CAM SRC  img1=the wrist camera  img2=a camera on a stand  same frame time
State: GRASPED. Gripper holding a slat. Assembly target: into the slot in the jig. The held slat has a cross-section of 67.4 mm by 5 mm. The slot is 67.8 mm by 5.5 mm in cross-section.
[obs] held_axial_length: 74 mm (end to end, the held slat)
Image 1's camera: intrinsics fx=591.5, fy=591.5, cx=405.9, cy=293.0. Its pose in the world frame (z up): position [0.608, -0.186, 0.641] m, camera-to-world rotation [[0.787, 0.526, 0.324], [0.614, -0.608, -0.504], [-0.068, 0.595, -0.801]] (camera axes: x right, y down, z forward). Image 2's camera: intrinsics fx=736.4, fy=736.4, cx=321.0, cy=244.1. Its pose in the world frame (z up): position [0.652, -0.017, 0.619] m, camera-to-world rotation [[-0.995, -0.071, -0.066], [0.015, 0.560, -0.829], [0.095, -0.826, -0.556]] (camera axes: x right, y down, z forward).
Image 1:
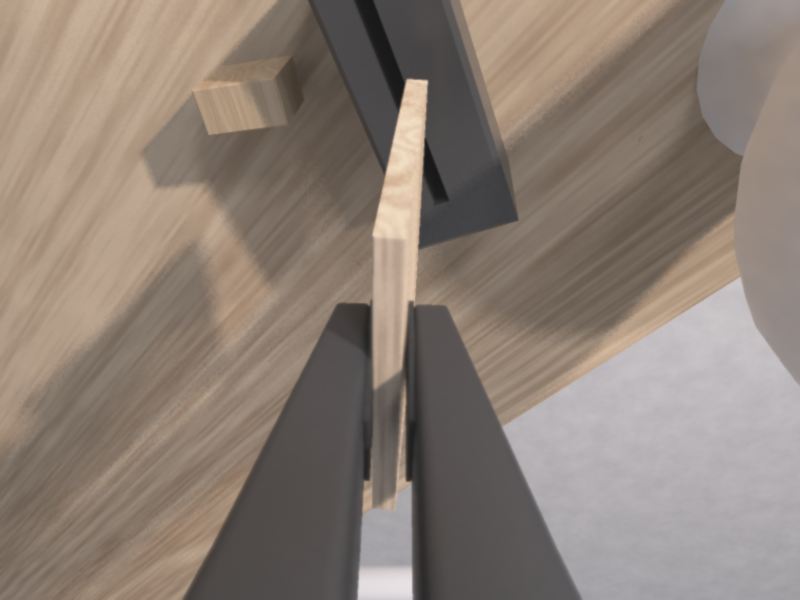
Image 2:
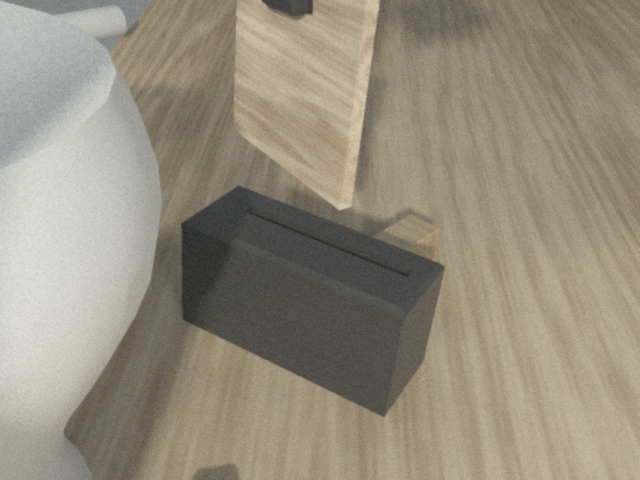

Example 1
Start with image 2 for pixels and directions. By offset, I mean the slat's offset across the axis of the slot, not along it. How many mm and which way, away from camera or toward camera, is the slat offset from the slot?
12.8 mm away from the camera.
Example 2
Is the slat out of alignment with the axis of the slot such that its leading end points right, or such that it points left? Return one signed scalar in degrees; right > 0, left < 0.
0.0
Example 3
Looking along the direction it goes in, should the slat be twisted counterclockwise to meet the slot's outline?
Yes.
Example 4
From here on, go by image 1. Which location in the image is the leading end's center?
(411, 203)
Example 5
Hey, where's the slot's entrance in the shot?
(402, 103)
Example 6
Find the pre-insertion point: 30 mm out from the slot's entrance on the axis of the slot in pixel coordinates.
(393, 144)
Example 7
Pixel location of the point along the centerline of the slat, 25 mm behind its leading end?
(405, 251)
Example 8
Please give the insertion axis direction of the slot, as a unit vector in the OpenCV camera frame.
[0.07, -0.59, 0.80]
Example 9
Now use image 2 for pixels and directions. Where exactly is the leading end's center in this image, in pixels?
(287, 165)
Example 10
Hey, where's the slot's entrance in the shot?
(325, 239)
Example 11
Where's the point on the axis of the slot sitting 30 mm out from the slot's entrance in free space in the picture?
(334, 166)
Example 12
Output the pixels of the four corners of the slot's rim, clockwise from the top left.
(244, 211), (252, 205), (413, 269), (407, 277)
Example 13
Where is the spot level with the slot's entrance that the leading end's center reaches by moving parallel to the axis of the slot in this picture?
(283, 216)
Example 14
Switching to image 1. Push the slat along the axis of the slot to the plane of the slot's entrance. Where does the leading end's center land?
(415, 169)
